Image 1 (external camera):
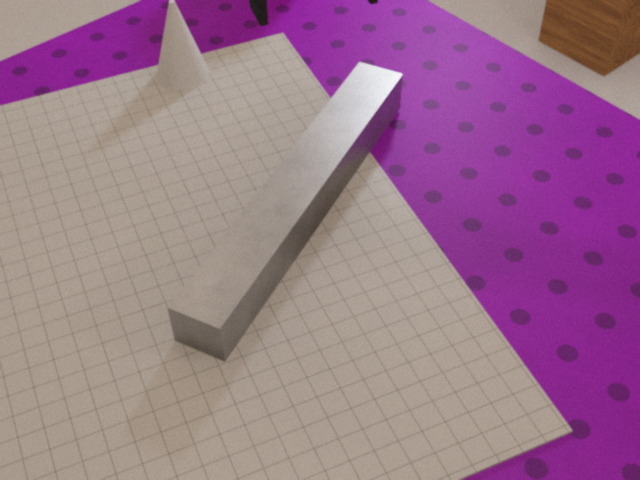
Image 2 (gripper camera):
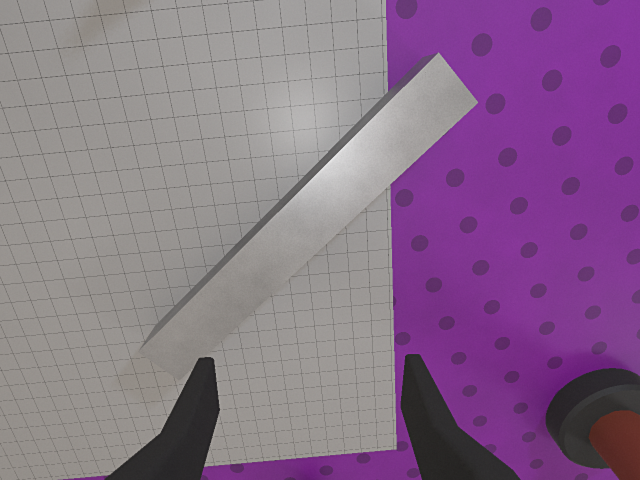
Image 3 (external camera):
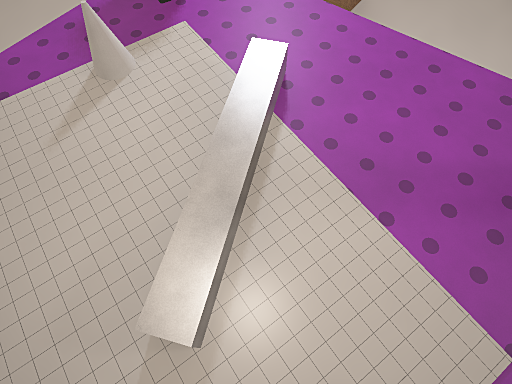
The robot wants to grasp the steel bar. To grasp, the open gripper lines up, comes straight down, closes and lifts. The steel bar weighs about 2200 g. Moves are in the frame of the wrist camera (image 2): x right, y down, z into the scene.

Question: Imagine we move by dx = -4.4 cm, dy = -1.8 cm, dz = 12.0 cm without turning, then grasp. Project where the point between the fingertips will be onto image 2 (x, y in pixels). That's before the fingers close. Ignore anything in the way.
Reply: (243, 283)

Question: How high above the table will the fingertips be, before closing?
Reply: 3.6 cm

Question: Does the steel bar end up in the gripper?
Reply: No.
